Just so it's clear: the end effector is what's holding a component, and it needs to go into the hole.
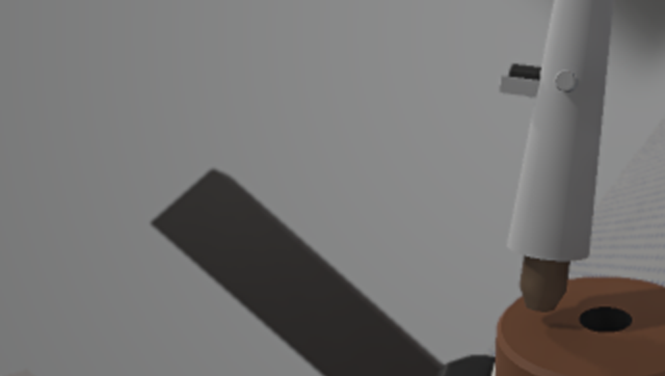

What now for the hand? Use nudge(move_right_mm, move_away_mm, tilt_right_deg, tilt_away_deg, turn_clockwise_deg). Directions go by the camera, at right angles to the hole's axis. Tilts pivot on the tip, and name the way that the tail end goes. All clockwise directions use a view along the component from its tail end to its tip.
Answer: nudge(5.4, 0.5, -7, -9, 0)
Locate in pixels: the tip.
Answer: [540, 306]
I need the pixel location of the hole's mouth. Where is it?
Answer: [605, 319]
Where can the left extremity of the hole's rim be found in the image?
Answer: [578, 319]
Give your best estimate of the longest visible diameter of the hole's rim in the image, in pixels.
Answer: 53 px
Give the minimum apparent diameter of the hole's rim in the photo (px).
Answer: 26 px
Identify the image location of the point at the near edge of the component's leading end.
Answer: [539, 311]
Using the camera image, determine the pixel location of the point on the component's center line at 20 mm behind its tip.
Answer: [575, 65]
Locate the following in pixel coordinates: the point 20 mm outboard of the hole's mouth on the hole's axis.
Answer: [609, 78]
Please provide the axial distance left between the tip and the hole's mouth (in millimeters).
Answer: 1.3 mm
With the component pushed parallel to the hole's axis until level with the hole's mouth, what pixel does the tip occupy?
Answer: [540, 322]
